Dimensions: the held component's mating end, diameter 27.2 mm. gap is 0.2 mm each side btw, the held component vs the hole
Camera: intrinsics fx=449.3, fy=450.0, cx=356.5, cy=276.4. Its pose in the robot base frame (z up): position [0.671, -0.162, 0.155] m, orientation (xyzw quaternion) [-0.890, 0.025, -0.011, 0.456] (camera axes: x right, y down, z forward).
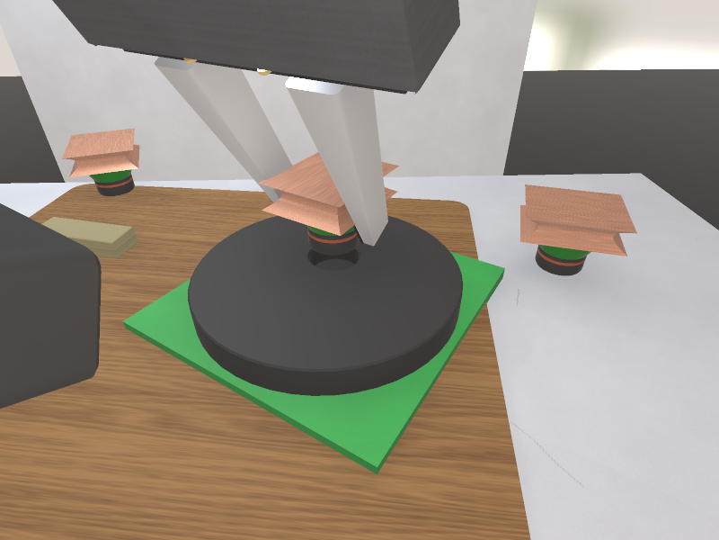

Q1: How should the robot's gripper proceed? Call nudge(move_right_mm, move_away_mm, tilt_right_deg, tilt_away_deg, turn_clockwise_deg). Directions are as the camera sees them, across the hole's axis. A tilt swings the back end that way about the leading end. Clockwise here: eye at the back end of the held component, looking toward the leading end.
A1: nudge(0.0, 0.0, 0, 0, 0)
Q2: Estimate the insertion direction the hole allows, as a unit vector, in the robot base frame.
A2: [0.00, 0.00, -1.00]
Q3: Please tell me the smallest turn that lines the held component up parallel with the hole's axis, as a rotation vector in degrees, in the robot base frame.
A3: [0, 0, 0]
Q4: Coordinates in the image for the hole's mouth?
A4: [334, 255]
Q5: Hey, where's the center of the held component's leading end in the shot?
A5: [333, 242]
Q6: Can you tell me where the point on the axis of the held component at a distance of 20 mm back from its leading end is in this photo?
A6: [332, 208]
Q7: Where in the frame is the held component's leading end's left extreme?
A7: [309, 242]
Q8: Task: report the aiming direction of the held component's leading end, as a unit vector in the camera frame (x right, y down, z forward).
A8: [0.00, 0.81, 0.58]
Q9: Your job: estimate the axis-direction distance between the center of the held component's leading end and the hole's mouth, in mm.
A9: 8
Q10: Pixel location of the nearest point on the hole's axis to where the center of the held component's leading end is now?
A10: [333, 242]
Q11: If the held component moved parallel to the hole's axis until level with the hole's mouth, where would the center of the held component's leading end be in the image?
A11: [334, 255]
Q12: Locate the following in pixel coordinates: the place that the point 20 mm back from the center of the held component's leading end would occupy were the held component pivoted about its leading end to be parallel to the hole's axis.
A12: [332, 208]
